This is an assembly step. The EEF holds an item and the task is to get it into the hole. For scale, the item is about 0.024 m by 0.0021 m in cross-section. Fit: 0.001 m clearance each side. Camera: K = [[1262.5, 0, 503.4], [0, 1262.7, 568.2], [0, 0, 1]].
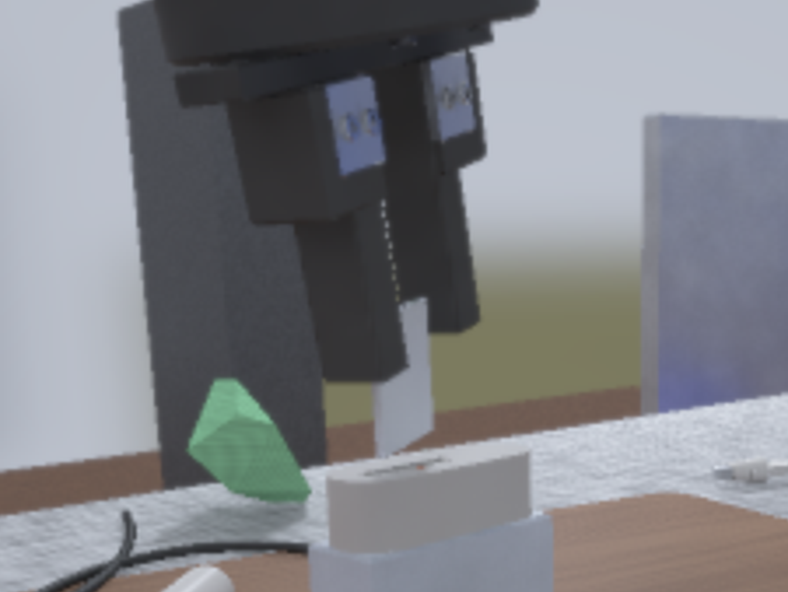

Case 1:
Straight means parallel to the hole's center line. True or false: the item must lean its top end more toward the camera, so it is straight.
False
